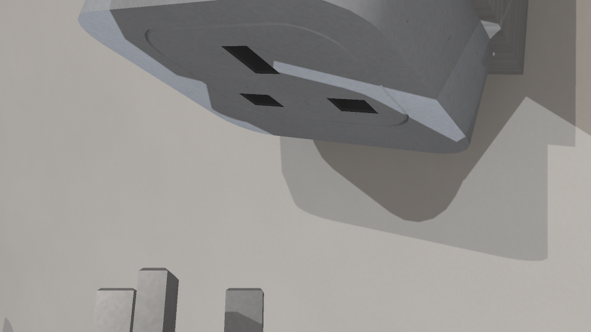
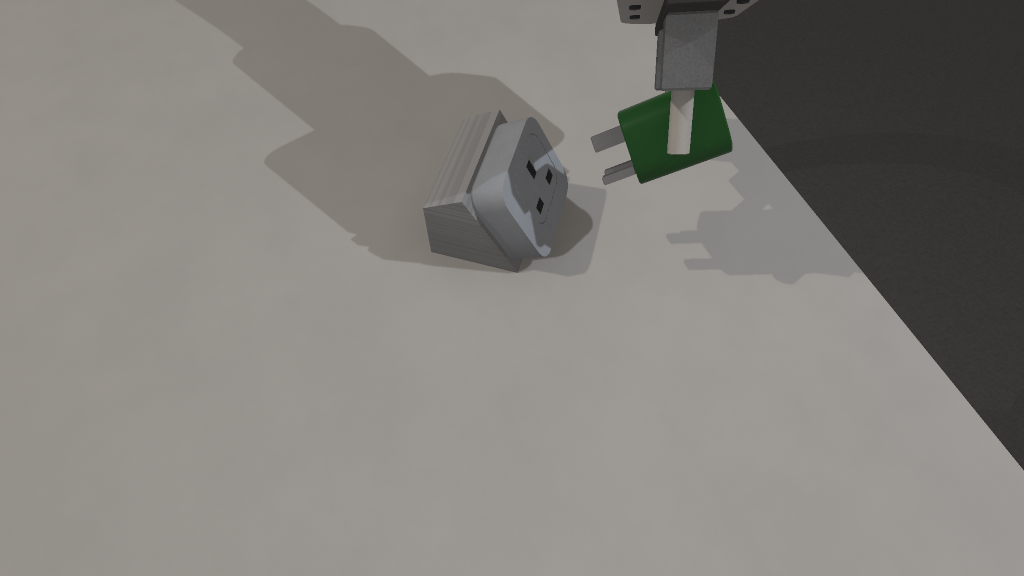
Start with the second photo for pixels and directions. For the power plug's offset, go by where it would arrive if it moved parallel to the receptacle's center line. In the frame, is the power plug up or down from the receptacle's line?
It's up from the line in the frame.

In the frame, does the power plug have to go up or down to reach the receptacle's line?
It has to go down in the frame.

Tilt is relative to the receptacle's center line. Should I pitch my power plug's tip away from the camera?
Yes.

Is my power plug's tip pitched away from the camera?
No.

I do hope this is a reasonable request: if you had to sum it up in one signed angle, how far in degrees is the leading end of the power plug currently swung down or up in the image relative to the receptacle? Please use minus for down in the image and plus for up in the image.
-11°

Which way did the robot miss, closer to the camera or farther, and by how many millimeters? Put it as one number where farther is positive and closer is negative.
-5.7 mm

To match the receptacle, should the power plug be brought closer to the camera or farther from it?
Farther

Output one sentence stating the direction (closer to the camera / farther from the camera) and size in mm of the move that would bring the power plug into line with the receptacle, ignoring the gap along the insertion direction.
Move it 5.7 mm farther from the camera.
